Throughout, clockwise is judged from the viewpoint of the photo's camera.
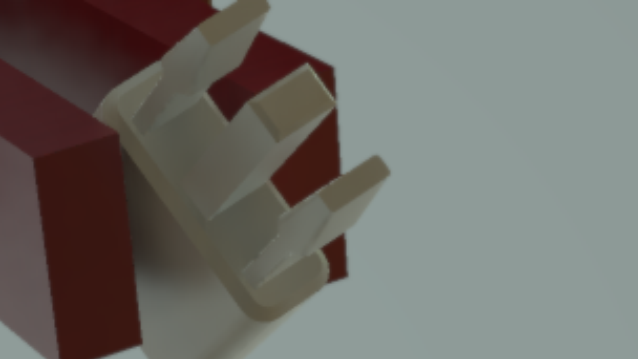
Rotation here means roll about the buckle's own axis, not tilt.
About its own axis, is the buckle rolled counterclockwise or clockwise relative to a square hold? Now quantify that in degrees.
Counterclockwise, 15 degrees

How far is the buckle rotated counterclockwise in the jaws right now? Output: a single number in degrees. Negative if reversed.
15
